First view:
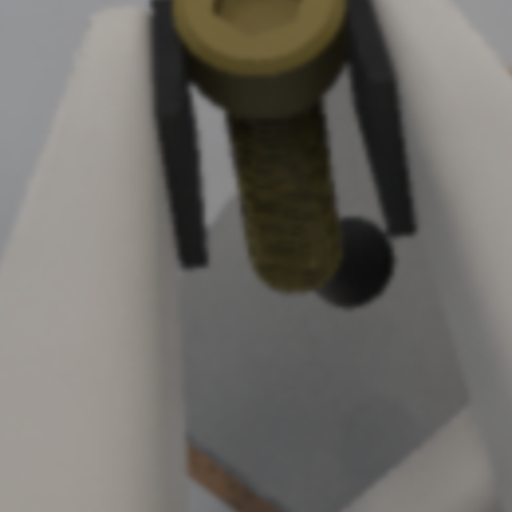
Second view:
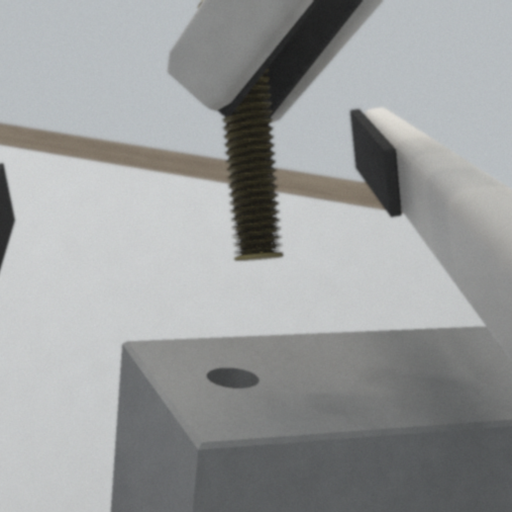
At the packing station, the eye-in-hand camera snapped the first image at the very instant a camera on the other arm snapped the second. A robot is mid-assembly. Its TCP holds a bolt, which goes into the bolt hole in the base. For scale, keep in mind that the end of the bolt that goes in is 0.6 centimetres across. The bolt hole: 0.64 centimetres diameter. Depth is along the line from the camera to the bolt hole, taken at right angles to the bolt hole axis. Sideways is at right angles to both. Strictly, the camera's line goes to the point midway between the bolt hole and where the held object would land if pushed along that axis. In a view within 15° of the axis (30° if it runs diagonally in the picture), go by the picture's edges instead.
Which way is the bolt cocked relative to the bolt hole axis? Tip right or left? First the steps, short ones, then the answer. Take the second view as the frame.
Tip at (259, 259)
10 mm back along its center line: (251, 172)
If it were straight, that would be at (267, 173)
The difference has a component of 16.1 px left
At about 8.81 px/mm, that's 16.1 / 8.81 = 1.8 mm
Its tail end leans asin(1.8 / 10) = 10° that way, so its tip points right
Answer: Right
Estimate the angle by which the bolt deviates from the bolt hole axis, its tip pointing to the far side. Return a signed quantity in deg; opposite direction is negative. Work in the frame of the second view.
-19
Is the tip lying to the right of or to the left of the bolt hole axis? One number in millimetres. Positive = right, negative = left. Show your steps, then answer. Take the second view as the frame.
Tip at (259, 259), bolt hole at (232, 377)
Gap along the axis ≈ 15.2 mm
Pushed straight in, it lands at (246, 381)
Its miss has a component of 13.8 px right
Scale that way ≈ 8.42 px/mm
Offset = 13.8 / 8.42 = 1.6 mm
Answer: 1.6
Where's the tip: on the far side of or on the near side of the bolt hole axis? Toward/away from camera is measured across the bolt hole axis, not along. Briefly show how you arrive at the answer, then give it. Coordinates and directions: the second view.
The second view: tip at (259, 259), bolt hole at (232, 377)
The first view: tip at (295, 254), bolt hole at (349, 262)
Let g be the gap along the axis, d the offset away from the second view's camera, and s the offset to the right in the second view
s ≈ 1.6 mm
In the second view it looks 13.8 mm out along the axis: 0.93 g + 0.38 d = 13.8
In the first view it looks 1.3 mm across the axis (down is positive): -0.89 d + 0.46 s = 1.3
Solving: g = 15.1 mm, d = -0.6 mm
Answer: Near side
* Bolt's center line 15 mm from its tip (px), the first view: (278, 136)
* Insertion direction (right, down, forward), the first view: [0.25, 0.13, 0.96]
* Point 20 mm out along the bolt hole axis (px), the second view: (249, 215)
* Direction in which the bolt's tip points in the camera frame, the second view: [0.08, 1.00, -0.03]
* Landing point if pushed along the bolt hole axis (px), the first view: (353, 287)
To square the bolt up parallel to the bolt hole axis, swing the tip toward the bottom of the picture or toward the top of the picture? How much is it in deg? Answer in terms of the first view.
22° up
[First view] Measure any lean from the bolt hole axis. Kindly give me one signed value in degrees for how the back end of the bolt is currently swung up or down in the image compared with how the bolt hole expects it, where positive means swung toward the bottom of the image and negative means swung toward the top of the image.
-22°
